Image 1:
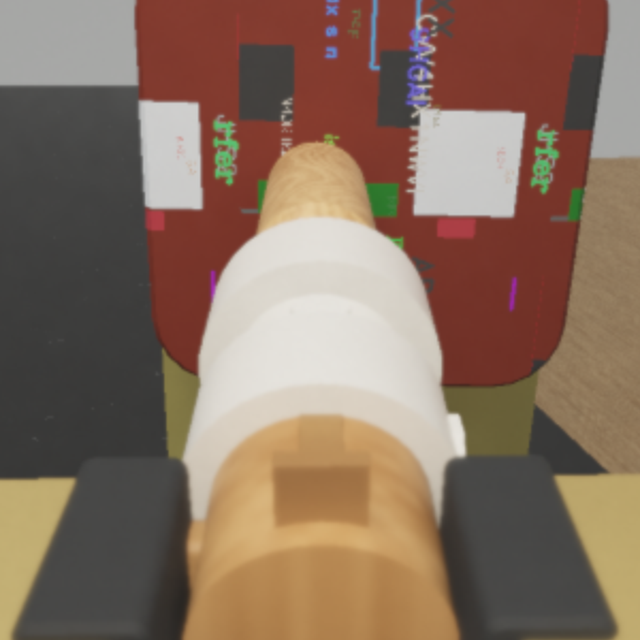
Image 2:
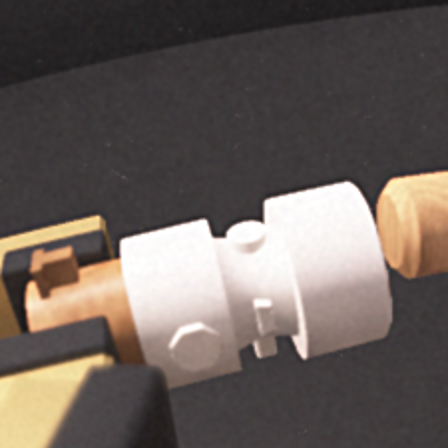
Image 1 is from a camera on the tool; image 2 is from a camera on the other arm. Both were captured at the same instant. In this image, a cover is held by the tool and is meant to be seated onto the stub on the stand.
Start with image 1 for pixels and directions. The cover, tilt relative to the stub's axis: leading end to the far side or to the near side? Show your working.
Leading end at [320, 319]
30 mm back along its center line: [321, 464]
If it were straight, that would be at [323, 443]
The difference has a component of 21.7 px to the far side
At about 9.92 px/mm, that's 21.7 / 9.92 = 2.2 mm
Its tail end leans asin(2.2 / 30) = 4° that way, so its leading end points to the near side
Answer: near side
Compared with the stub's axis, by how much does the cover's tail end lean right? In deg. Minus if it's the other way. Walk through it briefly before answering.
Leading end at [320, 319]
30 mm back along its center line: [321, 464]
If it were straight, that would be at [323, 443]
The difference has a component of 2.5 px left
At about 11.37 px/mm, that's 2.5 / 11.37 = 0.2 mm
Its tail end leans asin(0.2 / 30) = 0° that way
Answer: 0
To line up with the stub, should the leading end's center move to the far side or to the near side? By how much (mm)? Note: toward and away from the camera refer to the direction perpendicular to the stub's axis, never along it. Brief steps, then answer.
Image 1: leading end at [320, 319], stub at [317, 272]
Image 2: leading end at [364, 260], stub at [389, 230]
Let g be the gap along the axis, d the offset away from image 1's camera, and s the offset to the right in image 1
s ≈ 0.3 mm
In image 1 it looks 5.5 mm out along the axis: 0.31 g + 0.95 d = 5.5
In image 2 it looks 4.7 mm out along the axis: 0.95 g + 0.15 d - 0.27 s = 4.7
Solving: g = 4.3 mm, d = 4.4 mm
Answer: near side, 4.4 mm
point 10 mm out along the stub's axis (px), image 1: [317, 301]
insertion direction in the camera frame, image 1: [-0.03, -0.42, 0.91]
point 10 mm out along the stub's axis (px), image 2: [329, 240]
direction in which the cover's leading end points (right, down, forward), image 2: [0.94, -0.24, 0.24]
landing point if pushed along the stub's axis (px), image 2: [390, 255]
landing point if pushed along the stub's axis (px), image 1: [320, 307]
